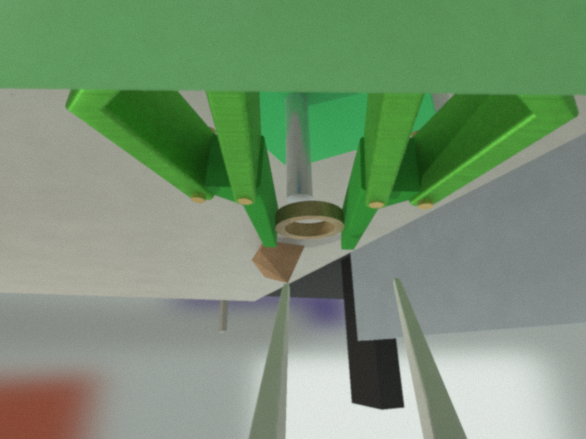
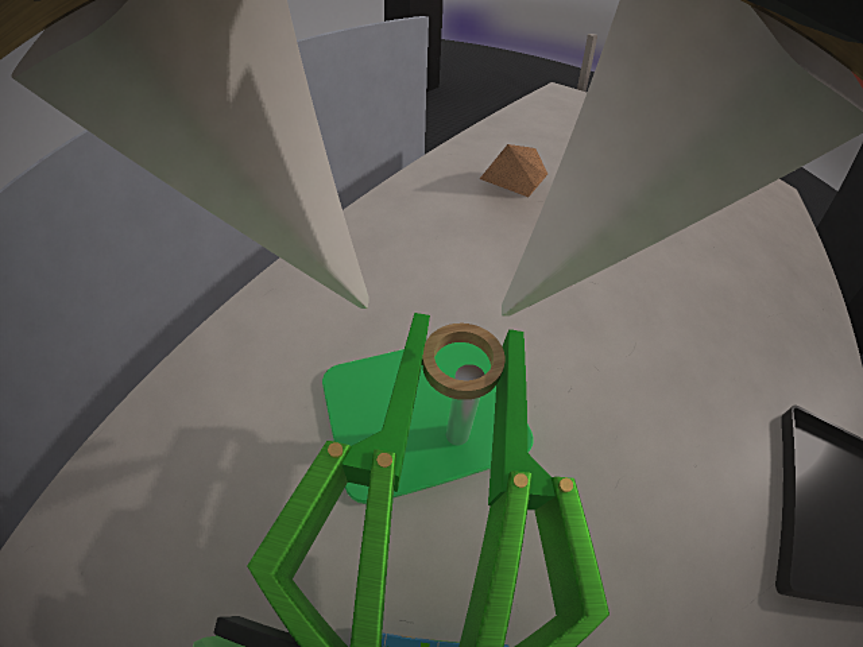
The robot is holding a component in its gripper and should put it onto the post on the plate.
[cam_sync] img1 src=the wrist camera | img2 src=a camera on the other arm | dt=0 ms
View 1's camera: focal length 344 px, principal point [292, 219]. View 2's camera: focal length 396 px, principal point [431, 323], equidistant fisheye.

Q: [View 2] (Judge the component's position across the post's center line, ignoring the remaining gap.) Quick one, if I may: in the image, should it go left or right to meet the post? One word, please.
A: right
